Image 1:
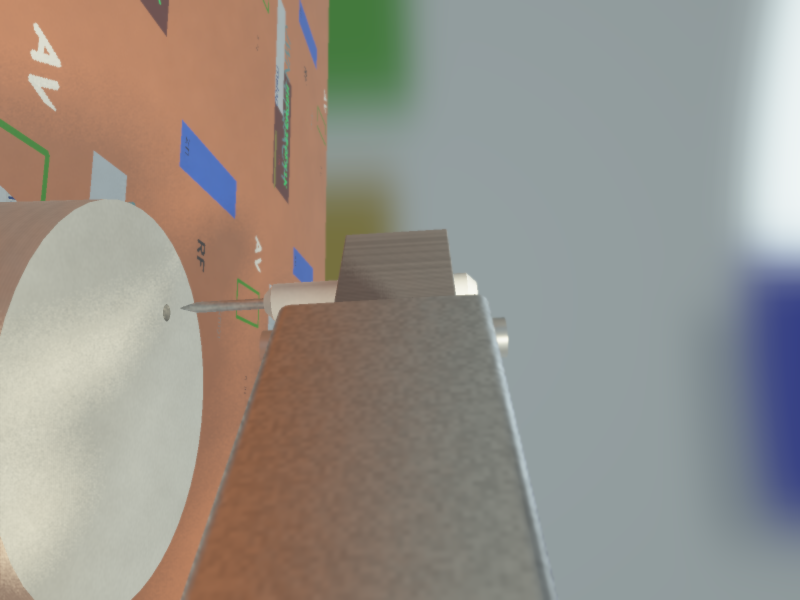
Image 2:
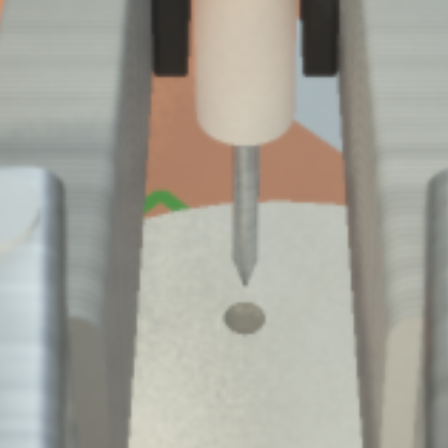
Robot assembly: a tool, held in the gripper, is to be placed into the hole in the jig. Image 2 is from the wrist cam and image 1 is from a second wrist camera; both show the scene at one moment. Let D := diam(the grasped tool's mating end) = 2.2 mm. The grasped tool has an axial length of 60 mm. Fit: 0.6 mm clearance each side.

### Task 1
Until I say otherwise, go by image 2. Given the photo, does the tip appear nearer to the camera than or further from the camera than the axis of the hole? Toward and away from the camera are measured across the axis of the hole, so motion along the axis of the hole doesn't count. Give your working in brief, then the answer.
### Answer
Image 2: tip at (245, 284), hole at (244, 318)
Image 1: tip at (180, 308), hole at (166, 312)
Let g be the gap along the axis, d the offset away from image 2's camera, and s the offset to the right in image 2
s ≈ 0.0 mm
In image 2 it looks 2.7 mm out along the axis: 0.63 g + 0.77 d = 2.7
In image 1 it looks 2.7 mm out along the axis: 0.91 g + 0.34 d + 0.22 s = 2.7
Solving: g = 2.4 mm, d = 1.6 mm
Final answer: Further
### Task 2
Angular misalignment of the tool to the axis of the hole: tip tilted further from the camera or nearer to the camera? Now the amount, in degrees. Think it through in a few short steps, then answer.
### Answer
If it were straight, the tool would be seen about 40° from end-on
It's seen about 43° from end-on
Its back end leans 43 - 40 = 3° further from the camera, so its tip points nearer to the camera
Final answer: Nearer, 3°
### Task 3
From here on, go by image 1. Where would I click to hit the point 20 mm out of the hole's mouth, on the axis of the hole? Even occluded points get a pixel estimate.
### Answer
(264, 311)
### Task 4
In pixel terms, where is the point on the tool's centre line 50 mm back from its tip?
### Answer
(426, 294)
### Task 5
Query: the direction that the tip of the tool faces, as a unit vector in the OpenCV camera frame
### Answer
[-1.00, 0.06, 0.04]
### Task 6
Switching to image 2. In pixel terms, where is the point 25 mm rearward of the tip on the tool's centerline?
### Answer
(245, 57)
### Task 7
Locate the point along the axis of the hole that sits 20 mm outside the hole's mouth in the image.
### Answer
(249, 149)
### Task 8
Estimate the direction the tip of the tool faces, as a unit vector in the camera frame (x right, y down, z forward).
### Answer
[0.00, 0.83, 0.56]
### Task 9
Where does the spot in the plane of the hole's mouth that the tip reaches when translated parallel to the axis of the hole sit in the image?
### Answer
(244, 303)
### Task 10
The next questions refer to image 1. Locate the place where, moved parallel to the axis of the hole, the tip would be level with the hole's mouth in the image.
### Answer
(169, 308)
